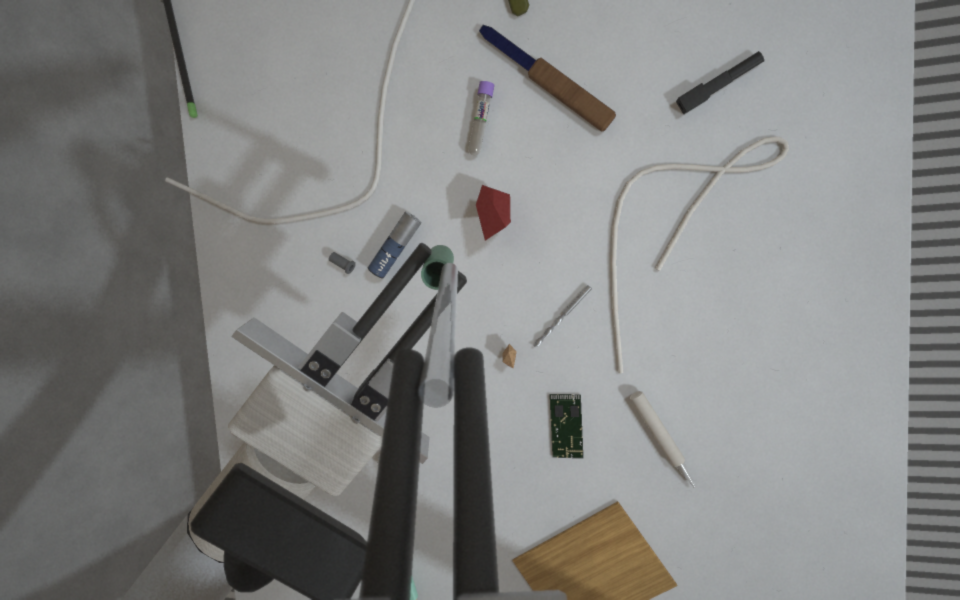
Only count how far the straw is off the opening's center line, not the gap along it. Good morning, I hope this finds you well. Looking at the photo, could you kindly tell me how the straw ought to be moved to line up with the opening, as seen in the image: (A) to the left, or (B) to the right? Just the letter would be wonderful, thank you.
A

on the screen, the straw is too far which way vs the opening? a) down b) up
b

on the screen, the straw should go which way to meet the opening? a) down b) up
a

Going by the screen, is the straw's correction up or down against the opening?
The correction is down on the screen.
